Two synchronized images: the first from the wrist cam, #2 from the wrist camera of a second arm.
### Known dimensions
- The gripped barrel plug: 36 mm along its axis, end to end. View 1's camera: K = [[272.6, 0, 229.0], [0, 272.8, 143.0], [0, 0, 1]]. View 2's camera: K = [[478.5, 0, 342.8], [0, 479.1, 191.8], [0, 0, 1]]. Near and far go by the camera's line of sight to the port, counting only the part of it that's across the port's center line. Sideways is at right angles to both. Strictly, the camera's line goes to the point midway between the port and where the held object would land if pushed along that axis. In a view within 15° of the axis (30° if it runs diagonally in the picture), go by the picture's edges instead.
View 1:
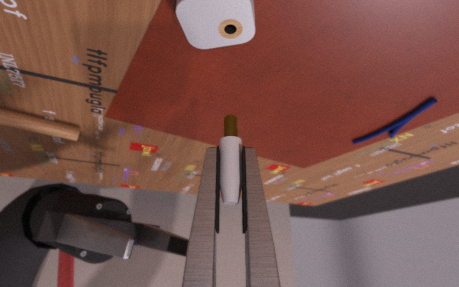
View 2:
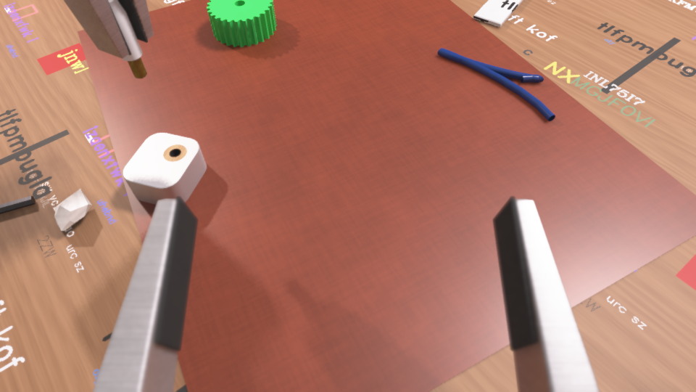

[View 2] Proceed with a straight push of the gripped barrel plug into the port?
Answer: Yes. It's lined up and straight, so push it straight in.
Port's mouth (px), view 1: (230, 29)
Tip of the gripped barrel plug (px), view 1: (230, 116)
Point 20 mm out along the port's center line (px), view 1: (230, 61)
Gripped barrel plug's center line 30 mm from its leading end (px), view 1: (230, 187)
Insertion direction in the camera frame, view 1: [0.00, -0.91, 0.41]
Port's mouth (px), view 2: (175, 152)
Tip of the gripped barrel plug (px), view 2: (141, 76)
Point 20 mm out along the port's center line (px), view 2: (162, 124)
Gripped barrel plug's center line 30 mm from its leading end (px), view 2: (113, 13)
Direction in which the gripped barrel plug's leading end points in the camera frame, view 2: [0.02, 0.62, 0.79]
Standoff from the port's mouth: 49 mm
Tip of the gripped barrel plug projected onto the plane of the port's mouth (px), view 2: (175, 153)
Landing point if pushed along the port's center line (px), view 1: (230, 29)

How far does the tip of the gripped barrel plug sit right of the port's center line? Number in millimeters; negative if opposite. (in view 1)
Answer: 0
